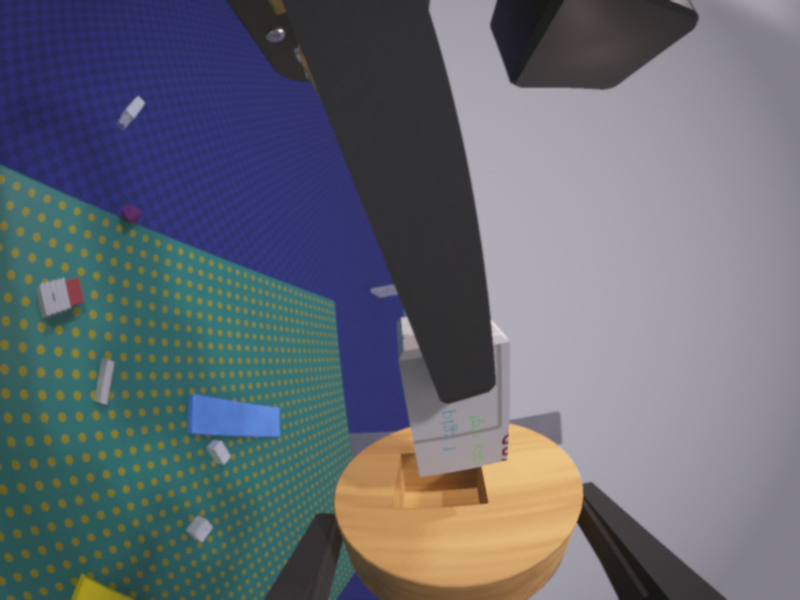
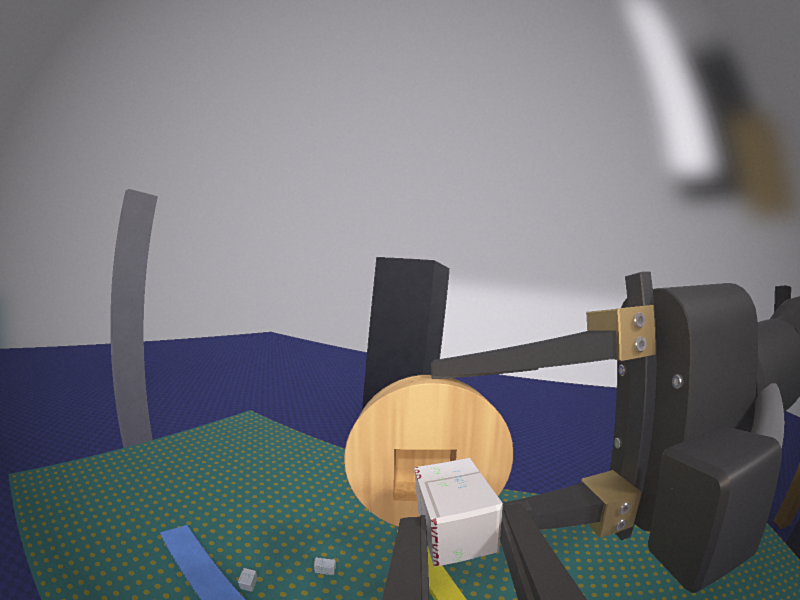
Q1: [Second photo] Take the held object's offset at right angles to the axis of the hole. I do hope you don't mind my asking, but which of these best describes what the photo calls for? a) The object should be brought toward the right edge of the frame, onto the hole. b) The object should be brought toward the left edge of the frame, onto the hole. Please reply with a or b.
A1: b
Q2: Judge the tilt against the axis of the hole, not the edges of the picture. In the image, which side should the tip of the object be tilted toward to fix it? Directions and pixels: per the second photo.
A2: Right
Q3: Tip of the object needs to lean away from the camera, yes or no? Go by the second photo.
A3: Yes
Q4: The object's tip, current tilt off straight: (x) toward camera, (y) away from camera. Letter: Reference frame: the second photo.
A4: x
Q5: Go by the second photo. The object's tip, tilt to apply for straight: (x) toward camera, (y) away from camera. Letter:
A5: y
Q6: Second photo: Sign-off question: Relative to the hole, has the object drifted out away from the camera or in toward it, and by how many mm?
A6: In toward the camera, 3.0 mm
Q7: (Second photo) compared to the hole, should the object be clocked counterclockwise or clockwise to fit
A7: clockwise
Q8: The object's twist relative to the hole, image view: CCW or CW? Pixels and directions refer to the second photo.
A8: CCW
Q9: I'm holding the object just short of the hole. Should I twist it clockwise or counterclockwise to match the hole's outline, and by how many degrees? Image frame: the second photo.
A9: Clockwise, 6 degrees.
